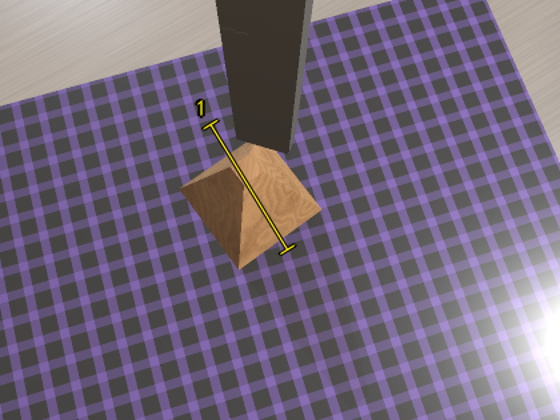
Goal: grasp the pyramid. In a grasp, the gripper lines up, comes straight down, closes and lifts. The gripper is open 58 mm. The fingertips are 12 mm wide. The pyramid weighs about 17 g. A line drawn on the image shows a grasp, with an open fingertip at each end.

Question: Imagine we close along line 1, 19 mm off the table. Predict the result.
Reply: It's held firmly, and lifts cleanly.
